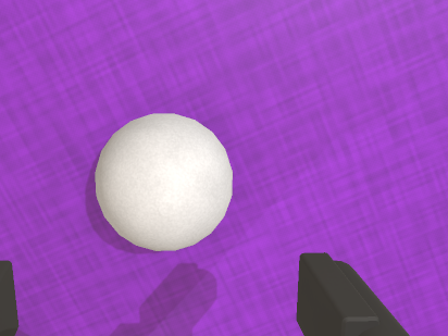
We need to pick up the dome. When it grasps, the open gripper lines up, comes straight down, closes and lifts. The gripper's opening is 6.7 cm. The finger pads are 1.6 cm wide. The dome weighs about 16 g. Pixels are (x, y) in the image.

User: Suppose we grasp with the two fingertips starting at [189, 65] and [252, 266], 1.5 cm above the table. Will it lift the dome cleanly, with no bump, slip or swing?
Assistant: No.
